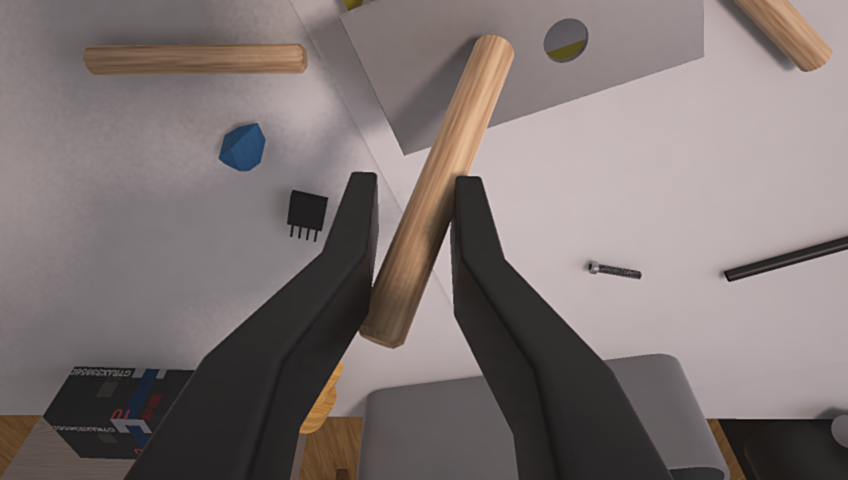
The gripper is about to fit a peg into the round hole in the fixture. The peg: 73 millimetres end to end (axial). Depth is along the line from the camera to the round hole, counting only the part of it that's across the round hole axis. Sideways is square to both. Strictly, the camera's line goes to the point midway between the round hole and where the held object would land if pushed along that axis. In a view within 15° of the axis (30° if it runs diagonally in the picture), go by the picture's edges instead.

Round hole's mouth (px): (565, 41)

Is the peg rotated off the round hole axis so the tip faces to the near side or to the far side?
Near side

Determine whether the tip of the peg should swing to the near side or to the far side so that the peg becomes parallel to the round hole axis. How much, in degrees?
13 deg to the far side
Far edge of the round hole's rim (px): (573, 59)
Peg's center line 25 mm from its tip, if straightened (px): (509, 93)
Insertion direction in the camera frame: [0.02, -0.65, 0.76]
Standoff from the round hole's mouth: 4.0 mm
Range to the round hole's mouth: 12.9 cm
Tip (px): (496, 46)
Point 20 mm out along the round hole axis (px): (586, 75)

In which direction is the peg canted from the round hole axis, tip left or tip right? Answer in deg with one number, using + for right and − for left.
31

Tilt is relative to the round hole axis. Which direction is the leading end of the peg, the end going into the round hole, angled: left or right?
right

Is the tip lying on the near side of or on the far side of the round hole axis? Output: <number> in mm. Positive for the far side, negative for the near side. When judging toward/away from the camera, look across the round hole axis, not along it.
-8.8

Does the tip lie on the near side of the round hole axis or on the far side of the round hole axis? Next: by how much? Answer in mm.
8.8 mm to the near side

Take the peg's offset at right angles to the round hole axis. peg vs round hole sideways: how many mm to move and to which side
14.6 mm, right

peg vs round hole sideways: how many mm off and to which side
14.6 mm, left
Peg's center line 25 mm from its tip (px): (461, 132)
